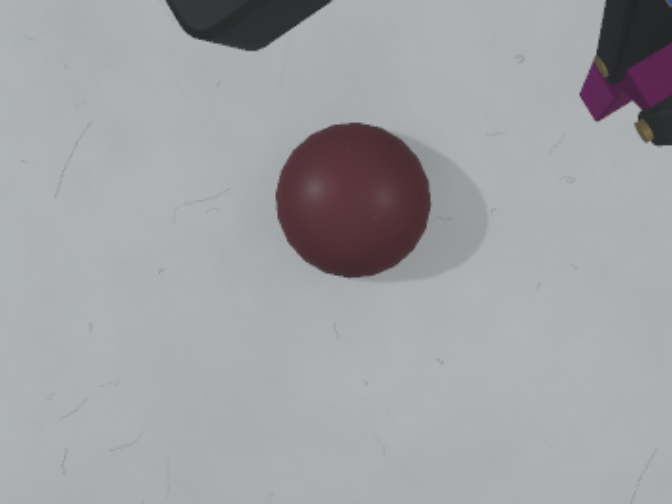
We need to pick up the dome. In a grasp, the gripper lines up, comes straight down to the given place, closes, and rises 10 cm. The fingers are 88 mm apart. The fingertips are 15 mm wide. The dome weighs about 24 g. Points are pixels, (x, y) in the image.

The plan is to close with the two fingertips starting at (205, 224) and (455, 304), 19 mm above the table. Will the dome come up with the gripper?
No
